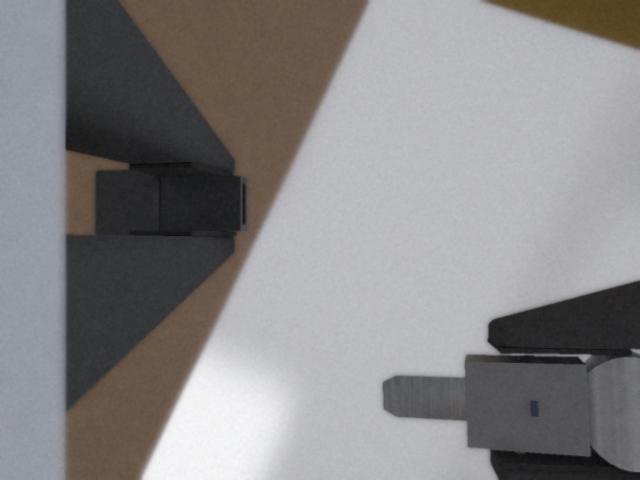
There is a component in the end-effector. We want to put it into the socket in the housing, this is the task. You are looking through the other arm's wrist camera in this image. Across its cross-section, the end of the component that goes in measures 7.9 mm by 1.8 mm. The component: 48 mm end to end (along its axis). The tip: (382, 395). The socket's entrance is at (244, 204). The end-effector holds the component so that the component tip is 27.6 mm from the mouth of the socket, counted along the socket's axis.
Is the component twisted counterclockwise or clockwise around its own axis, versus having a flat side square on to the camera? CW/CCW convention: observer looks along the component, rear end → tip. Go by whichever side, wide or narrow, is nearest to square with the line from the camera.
counterclockwise

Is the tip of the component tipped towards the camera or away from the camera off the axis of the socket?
away

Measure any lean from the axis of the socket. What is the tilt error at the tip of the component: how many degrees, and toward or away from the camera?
8° away from the camera

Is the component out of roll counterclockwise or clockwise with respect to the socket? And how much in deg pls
clockwise, 2°

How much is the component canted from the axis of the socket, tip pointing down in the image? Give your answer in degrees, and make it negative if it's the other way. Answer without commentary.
+1

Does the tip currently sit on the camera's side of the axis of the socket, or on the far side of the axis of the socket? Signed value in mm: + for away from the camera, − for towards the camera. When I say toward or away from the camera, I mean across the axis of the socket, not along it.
+4.7

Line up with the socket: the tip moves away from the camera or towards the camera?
towards
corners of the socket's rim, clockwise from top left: (242, 183), (245, 184), (245, 224), (242, 224)
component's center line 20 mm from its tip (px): (491, 400)
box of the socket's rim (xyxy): [242, 183, 245, 224]
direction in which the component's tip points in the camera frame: [-0.96, 0.04, 0.29]
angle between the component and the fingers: 10°
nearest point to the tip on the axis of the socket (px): (382, 202)
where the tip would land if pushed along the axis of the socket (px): (245, 388)
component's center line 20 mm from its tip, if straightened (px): (490, 400)
